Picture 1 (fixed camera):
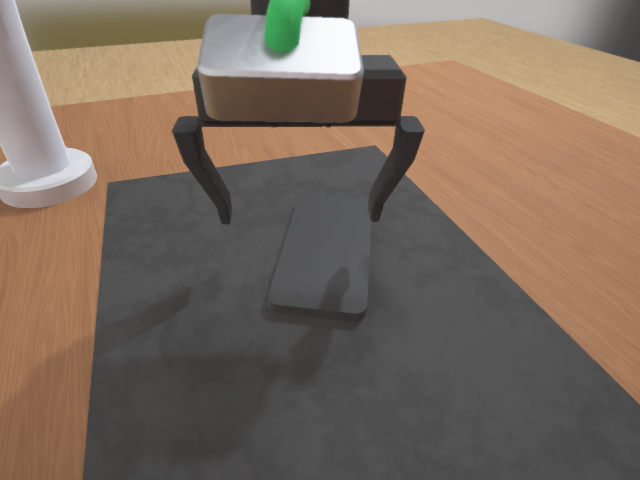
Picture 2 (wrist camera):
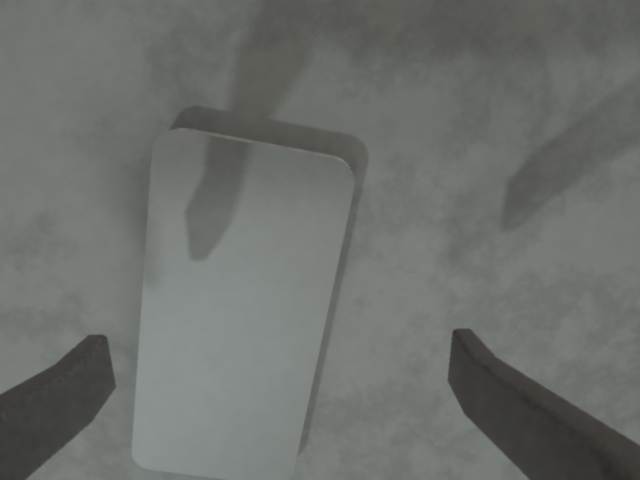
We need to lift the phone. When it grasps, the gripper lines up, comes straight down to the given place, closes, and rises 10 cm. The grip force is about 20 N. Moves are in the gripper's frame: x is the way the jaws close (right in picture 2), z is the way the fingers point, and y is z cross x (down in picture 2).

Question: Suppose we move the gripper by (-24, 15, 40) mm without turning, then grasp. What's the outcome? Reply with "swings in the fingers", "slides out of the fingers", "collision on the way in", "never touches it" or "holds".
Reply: holds
